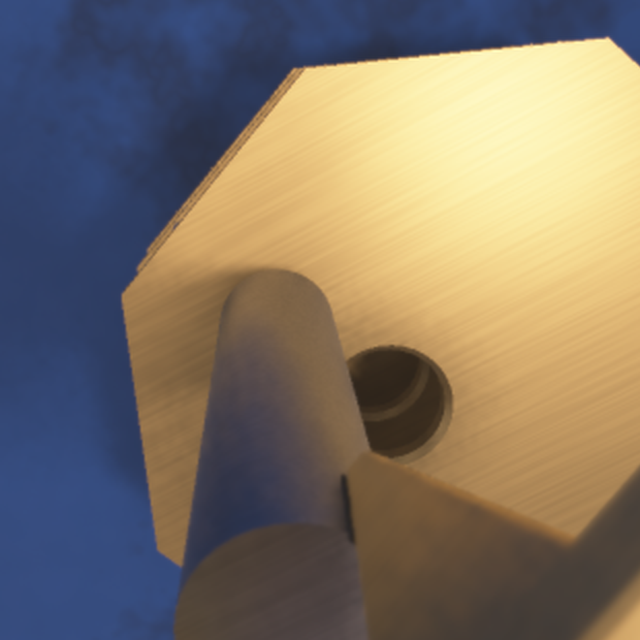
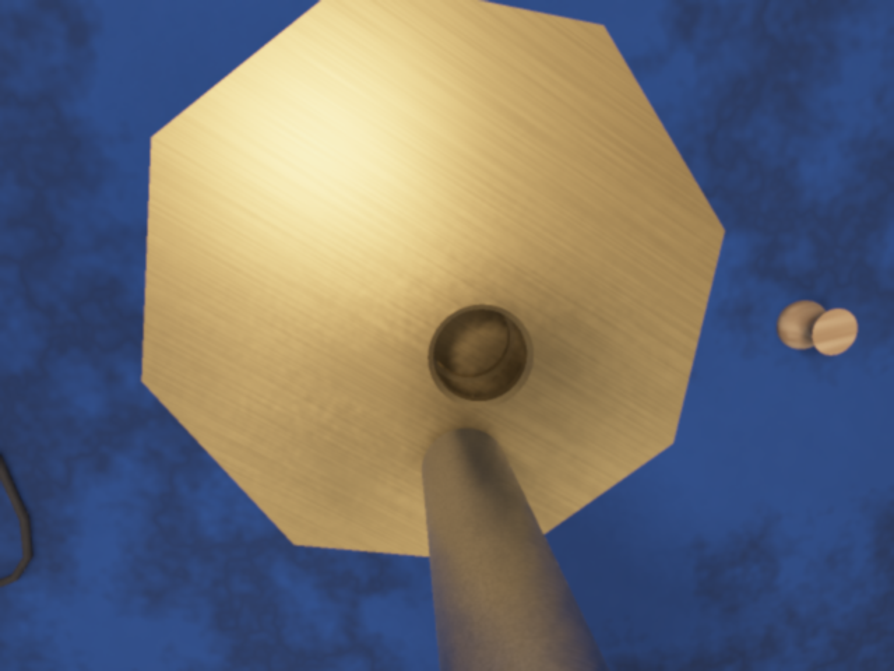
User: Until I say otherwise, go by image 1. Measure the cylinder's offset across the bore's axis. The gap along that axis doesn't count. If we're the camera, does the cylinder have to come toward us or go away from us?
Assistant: away from us

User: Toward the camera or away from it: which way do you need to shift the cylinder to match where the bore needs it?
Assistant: Away

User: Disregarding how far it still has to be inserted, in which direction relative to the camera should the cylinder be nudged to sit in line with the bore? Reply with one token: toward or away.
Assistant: away

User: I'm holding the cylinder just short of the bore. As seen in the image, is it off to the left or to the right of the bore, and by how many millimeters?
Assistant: To the left, 20 mm

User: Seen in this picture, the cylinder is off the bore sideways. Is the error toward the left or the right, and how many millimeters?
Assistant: Toward the left, 20 mm
